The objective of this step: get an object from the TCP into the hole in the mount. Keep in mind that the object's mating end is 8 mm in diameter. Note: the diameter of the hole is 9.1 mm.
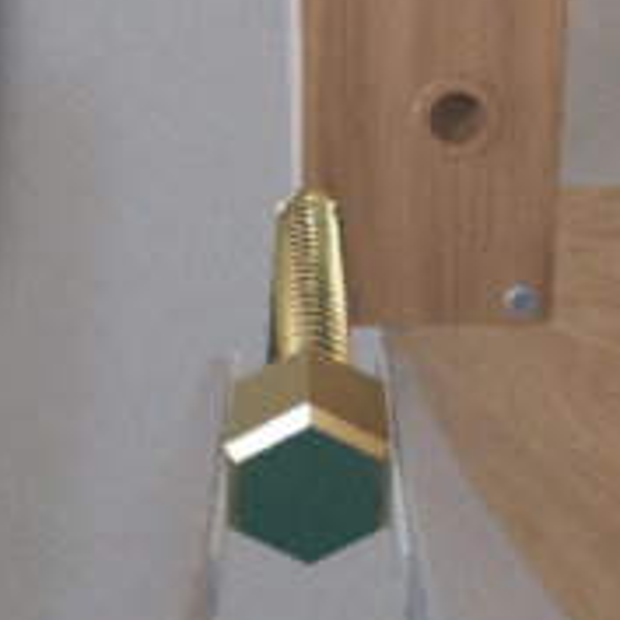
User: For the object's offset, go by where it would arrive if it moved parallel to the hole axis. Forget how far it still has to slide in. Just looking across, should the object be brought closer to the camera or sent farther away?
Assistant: farther away
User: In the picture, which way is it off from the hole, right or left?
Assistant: left
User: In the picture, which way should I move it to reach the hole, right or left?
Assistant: right
